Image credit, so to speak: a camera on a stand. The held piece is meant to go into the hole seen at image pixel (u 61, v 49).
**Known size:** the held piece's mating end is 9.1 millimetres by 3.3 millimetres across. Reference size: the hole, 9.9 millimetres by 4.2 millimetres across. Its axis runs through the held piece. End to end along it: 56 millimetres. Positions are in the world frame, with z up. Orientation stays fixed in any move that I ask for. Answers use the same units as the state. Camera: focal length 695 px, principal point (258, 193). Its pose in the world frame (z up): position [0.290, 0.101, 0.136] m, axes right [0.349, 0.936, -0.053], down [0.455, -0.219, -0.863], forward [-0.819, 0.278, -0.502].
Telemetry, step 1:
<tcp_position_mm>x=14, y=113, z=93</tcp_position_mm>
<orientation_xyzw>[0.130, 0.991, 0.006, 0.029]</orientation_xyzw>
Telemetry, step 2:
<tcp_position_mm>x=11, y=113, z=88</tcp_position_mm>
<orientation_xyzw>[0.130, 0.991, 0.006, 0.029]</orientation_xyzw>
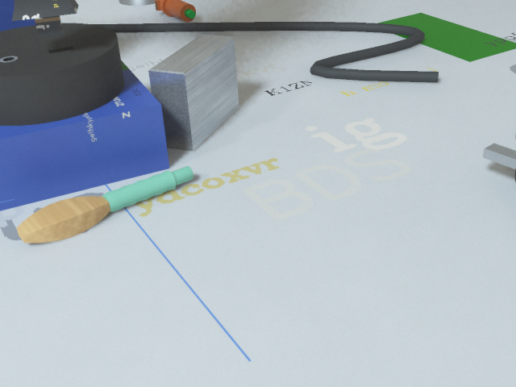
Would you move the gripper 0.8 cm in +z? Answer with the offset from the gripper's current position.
x=0, y=0, z=8
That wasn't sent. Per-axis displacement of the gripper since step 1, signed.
x=-3, y=0, z=-5
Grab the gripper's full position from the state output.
x=11, y=113, z=88
